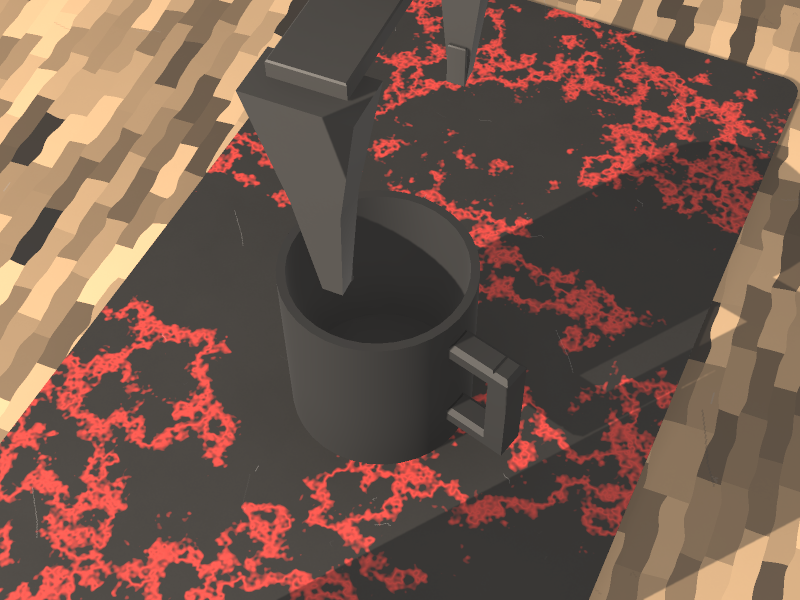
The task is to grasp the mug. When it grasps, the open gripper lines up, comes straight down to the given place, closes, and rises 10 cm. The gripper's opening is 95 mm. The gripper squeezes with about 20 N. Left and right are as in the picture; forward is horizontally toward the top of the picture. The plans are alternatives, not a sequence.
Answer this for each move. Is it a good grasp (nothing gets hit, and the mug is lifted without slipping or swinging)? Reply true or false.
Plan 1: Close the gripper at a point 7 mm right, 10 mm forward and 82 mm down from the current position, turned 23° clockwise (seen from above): false
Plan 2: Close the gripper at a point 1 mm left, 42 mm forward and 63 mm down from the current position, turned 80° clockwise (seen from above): false
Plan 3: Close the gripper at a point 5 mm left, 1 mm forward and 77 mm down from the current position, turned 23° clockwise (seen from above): true
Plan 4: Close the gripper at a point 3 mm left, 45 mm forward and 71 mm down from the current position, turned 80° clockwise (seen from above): false
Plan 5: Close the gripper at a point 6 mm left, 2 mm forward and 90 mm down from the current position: true
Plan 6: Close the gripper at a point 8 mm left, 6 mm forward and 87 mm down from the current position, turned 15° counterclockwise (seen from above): true
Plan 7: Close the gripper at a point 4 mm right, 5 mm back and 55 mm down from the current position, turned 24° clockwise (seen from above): false
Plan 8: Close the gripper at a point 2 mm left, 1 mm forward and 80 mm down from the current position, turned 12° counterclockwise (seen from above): true
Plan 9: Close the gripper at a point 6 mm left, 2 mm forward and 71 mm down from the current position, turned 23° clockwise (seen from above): true
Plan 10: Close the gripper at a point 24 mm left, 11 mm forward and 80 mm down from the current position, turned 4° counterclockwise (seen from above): true
